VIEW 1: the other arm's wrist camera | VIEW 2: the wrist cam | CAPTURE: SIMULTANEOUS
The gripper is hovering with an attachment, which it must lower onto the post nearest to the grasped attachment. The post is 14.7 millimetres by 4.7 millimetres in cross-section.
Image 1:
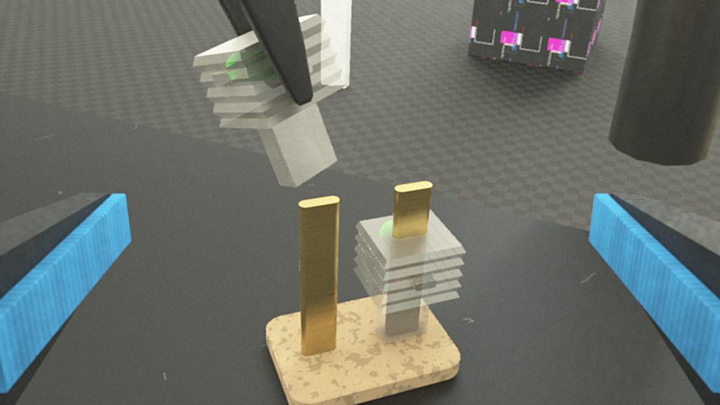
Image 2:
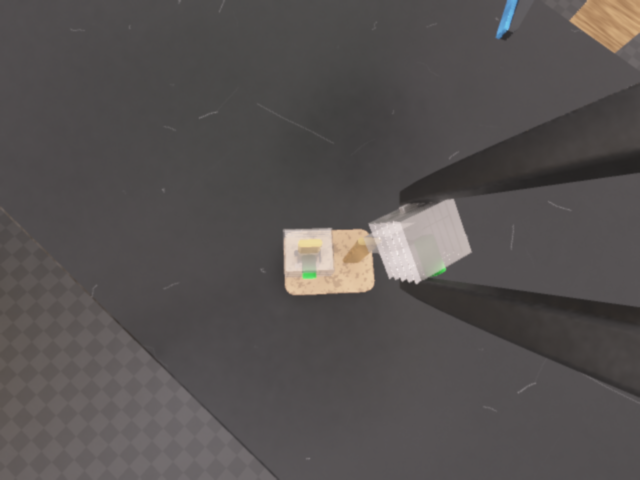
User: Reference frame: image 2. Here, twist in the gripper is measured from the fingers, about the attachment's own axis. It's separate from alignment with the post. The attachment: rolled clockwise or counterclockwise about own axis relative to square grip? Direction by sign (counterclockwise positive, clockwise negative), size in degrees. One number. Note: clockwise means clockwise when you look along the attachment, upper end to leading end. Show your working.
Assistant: Across its leading end, its midline runs from [376, 230] to [382, 246]
Square in the fingers, that would run from [379, 230] to [379, 246]
So it's rolled about 23° counterclockwise
Answer: 23

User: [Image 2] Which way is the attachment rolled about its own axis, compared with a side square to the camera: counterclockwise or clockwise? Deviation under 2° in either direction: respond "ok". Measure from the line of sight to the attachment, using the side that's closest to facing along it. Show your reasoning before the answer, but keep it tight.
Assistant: Across its leading end, its midline runs from [376, 230] to [382, 246]
Square to the camera, that would run from [379, 230] to [379, 246]
So it's rolled about 23° counterclockwise
Answer: Counterclockwise

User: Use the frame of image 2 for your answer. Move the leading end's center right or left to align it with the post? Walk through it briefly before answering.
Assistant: Leading end at [379, 238], post at [369, 240]
Gap along the axis ≈ 11.2 mm
Pushed straight on, it lands at [375, 242]
Its miss has a component of 5.4 px right
Scale that way ≈ 1.61 px/mm
Offset = 5.4 / 1.61 = 3.4 mm
Answer: Left

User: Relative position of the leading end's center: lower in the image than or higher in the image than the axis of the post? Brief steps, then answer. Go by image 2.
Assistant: Leading end at [379, 238], post at [369, 240]
Gap along the axis ≈ 11.2 mm
Pushed straight on, it lands at [375, 242]
Its miss has a component of 1.6 px down in the image
Scale that way ≈ 1.59 px/mm
Offset = 1.6 / 1.59 = 1.0 mm
Answer: Lower

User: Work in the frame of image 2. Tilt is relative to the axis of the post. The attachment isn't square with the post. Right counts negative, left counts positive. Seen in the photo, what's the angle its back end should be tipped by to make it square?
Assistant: 17°

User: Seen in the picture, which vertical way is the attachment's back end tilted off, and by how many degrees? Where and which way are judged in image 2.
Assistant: Down, 12°

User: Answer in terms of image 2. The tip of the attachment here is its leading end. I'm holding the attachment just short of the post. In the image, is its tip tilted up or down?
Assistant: Up

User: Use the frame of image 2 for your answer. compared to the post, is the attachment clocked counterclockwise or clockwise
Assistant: counterclockwise

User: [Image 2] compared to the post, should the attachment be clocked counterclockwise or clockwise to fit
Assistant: clockwise
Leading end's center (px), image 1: [309, 173]
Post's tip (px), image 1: [319, 201]
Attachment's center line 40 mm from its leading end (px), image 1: [265, 62]
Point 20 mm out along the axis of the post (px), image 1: [319, 150]
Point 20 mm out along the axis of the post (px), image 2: [377, 232]
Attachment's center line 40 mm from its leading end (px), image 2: [424, 238]
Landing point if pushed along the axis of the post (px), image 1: [309, 201]

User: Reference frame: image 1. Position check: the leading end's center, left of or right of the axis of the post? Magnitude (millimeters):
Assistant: Left, 3.5 mm

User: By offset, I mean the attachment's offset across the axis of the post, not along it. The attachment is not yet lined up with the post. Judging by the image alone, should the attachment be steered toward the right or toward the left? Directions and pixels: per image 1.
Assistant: Toward the right
